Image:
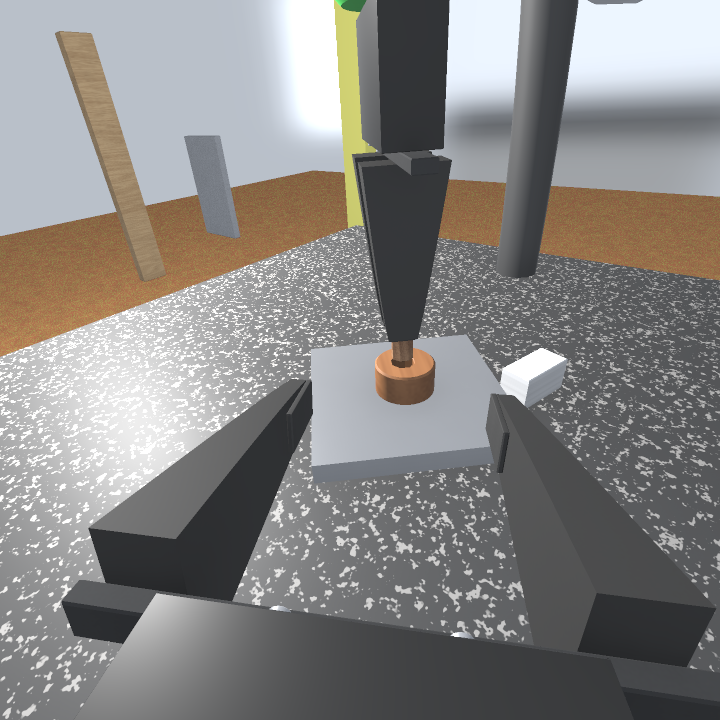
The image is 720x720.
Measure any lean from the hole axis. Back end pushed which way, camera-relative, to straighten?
Toward the camera.
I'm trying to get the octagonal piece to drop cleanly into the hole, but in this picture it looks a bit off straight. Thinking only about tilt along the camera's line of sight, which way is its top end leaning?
Away from the camera
